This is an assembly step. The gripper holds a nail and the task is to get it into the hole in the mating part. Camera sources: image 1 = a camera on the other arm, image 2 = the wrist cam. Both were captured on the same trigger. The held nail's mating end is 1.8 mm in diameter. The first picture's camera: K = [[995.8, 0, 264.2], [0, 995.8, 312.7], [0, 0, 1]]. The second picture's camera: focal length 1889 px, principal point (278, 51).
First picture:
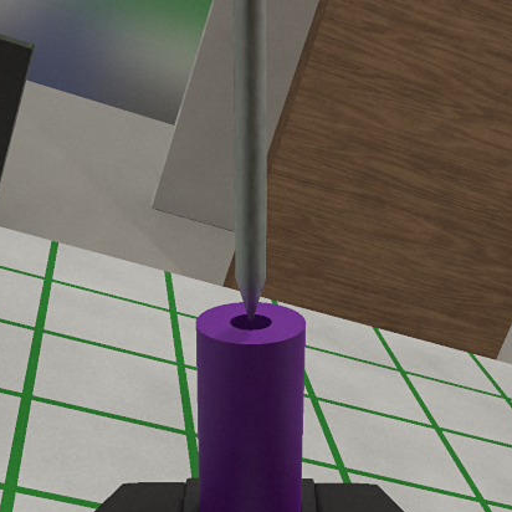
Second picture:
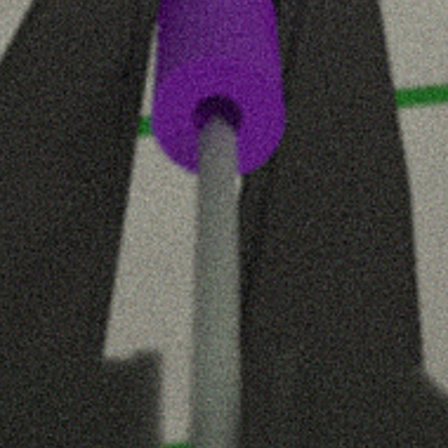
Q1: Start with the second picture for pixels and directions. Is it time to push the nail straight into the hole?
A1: Yes. It's lined up and straight, so push it straight in.
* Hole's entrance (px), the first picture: (250, 321)
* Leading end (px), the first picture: (251, 319)
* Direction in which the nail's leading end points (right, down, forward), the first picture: [0.00, 0.93, 0.38]
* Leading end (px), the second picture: (217, 119)
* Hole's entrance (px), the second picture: (217, 118)
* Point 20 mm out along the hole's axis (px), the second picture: (220, 319)
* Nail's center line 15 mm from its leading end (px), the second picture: (216, 262)
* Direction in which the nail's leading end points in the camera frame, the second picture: [-0.03, -0.37, 0.93]
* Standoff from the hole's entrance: 0.2 mm
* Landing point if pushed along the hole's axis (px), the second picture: (217, 118)
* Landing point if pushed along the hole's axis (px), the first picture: (251, 322)
